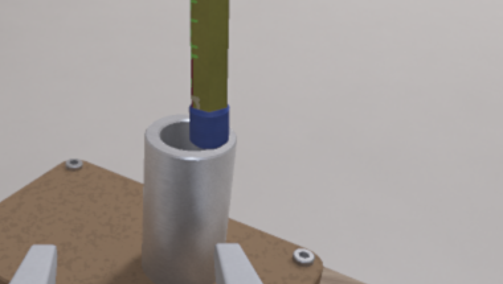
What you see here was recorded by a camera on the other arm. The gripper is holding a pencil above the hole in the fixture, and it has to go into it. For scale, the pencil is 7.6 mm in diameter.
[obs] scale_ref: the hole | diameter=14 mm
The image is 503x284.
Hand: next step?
Tilt the pencil's rear end 4° right, pivoting on its lower end. Shift the pencil 3.9 mm left and 17.6 mm away from the camera. Then push it straight in.
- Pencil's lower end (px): (209, 142)
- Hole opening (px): (190, 134)
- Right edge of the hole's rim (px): (222, 136)
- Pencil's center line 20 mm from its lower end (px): (209, 44)
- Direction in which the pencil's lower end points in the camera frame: [0.05, 0.85, 0.52]
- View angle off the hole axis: 61°
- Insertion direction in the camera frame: [-0.02, 0.86, 0.51]
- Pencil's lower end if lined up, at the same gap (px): (193, 101)
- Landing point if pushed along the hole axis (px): (206, 178)
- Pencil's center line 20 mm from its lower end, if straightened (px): (217, 43)
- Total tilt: 4°
